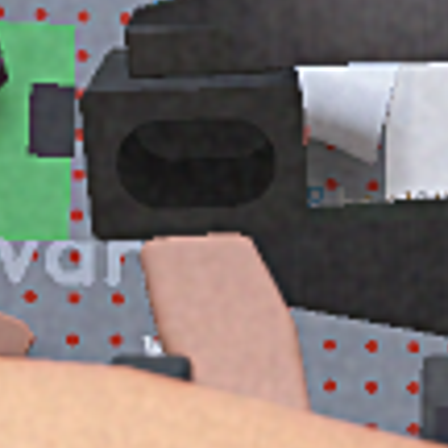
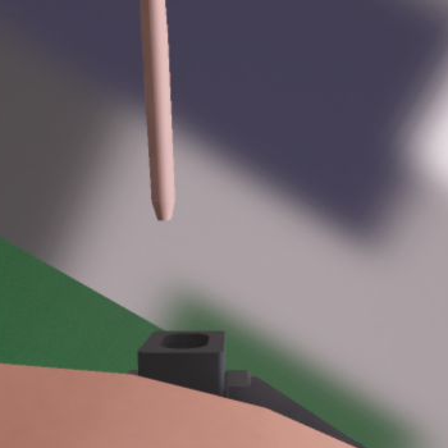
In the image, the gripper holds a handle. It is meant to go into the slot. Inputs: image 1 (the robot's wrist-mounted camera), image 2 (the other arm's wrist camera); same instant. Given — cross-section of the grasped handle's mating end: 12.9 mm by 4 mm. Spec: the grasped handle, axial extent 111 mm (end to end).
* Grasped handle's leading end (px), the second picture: (164, 219)
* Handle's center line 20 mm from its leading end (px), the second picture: (159, 121)
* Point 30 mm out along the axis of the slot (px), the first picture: (189, 214)
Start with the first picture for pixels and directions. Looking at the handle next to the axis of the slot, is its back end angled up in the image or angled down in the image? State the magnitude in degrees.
0 degrees
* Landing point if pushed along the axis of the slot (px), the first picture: (200, 195)
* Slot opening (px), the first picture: (196, 164)
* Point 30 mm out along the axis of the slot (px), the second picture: (182, 211)
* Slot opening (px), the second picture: (185, 340)
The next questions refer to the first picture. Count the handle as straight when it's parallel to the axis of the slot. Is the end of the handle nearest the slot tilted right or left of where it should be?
left
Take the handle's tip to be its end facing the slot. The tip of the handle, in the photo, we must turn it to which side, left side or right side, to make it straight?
right
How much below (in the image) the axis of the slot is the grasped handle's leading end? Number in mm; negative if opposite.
4
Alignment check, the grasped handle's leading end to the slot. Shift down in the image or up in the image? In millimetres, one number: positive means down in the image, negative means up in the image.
-4
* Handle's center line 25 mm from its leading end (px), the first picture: (216, 305)
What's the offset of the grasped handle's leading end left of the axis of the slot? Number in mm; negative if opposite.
0
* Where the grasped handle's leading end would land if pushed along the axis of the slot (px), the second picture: (168, 340)
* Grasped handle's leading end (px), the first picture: (194, 246)
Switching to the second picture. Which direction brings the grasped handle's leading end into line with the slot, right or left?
Right
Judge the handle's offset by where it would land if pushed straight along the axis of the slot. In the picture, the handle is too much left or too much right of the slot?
Too much left
